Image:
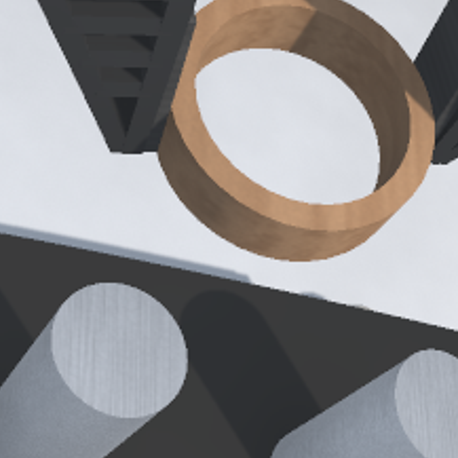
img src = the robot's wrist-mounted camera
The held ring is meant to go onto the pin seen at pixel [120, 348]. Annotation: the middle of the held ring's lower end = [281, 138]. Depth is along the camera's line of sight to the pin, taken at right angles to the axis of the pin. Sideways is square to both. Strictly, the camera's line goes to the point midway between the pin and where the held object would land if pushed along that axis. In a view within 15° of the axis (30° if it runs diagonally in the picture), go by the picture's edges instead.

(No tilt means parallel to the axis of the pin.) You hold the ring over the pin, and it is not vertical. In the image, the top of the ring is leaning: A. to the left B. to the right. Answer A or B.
A
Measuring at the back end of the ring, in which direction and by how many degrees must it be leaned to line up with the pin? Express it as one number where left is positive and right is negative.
-4°
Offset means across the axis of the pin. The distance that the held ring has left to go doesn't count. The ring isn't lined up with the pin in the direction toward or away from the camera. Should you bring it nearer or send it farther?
Nearer
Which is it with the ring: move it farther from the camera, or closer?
Move it closer to the camera, 31.9 mm.
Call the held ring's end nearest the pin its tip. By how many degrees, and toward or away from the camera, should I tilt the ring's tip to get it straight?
13 degrees, toward the camera.
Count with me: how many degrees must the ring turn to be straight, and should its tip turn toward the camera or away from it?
13 degrees, toward the camera.
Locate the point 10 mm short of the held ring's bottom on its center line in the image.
[300, 109]
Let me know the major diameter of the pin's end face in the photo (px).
146 px
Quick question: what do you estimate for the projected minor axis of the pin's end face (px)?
124 px
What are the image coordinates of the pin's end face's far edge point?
[161, 304]
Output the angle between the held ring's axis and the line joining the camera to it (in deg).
33 degrees
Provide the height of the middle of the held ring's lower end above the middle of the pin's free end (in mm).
30.3 mm
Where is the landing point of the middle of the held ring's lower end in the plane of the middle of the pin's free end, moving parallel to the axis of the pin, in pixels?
[204, 226]
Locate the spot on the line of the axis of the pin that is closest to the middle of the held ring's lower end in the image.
[195, 269]
